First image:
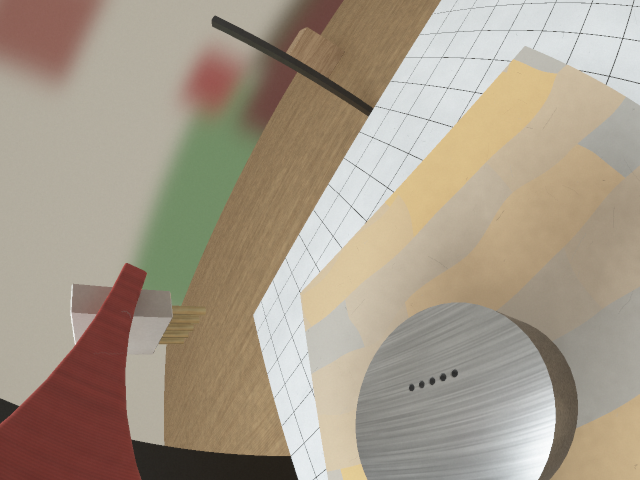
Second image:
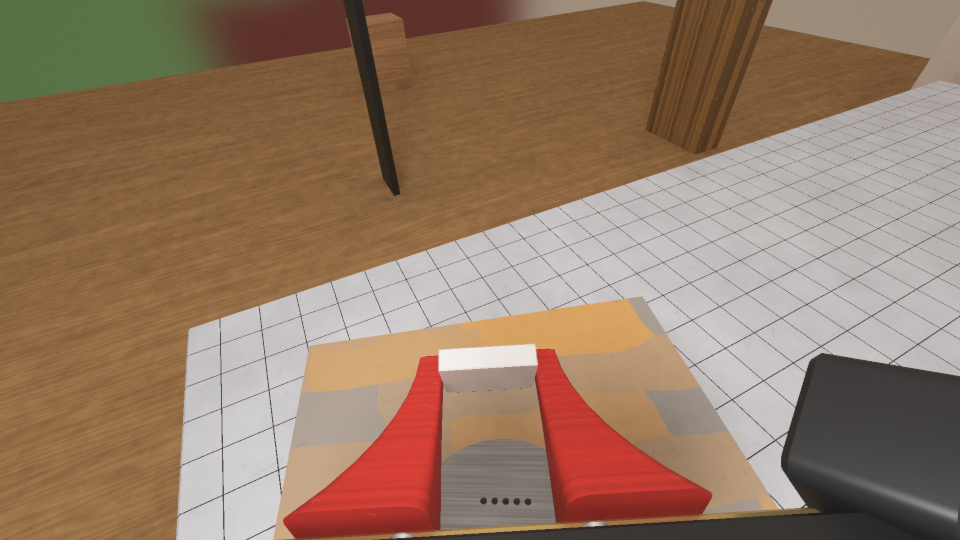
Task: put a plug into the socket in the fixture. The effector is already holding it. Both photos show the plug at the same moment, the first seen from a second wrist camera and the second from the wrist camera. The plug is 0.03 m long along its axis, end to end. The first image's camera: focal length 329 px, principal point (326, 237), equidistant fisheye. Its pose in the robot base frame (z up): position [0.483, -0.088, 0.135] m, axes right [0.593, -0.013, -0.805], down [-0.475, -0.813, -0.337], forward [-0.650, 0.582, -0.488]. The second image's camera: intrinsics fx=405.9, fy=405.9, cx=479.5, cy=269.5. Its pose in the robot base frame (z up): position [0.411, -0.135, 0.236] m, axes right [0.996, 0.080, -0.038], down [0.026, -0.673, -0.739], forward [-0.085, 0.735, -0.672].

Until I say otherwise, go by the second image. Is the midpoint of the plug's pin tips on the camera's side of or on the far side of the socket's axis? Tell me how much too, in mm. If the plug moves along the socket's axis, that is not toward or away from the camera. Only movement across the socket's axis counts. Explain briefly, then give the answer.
The second image: leading end at (489, 388), socket at (505, 501)
The first image: leading end at (192, 327), socket at (431, 381)
Let g be the gap along the axis, d the offset away from the second image's camera, and s the offset to the right in the second image
s ≈ -5.6 mm
In the second image it looks 32.2 mm out along the axis: 0.31 g + 0.95 d + 0.04 s = 32.2
In the first image it looks 56.5 mm out along the axis: 0.59 g + 0.26 d - 0.76 s = 56.5
Solving: g = 85.9 mm, d = 6.1 mm
Answer: 6.1 mm to the far side

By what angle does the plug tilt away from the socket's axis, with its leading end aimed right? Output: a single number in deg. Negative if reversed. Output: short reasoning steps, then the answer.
Leading end at (489, 388)
20 mm back along its center line: (488, 368)
If it were straight, that would be at (487, 351)
The difference has a component of 0.4 px right
At about 3.42 px/mm, that's 0.4 / 3.42 = 0.1 mm
Its tail end leans asin(0.1 / 20) = 0° that way
Answer: 0

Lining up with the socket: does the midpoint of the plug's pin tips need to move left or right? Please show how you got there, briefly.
Leading end at (489, 388), socket at (505, 501)
Gap along the axis ≈ 85.2 mm
Pushed straight in, it lands at (493, 486)
Its miss has a component of 12.0 px left
Scale that way ≈ 2.15 px/mm
Offset = 12.0 / 2.15 = 5.6 mm
Answer: right

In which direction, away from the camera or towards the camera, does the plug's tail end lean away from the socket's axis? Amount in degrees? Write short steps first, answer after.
If it were straight, the plug would be seen about 31° from end-on
It's seen about 16° from end-on
Its tail end leans 31 - 16 = 15° towards the camera, so its leading end points away from the camera
Answer: 15° towards
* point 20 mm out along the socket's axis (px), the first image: (395, 378)
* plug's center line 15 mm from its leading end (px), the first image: (134, 326)
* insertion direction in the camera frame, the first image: [0.81, 0.34, 0.49]
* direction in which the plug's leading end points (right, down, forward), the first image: [0.76, 0.11, 0.64]
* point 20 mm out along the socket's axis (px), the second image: (505, 484)
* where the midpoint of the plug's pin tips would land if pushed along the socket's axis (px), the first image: (417, 369)
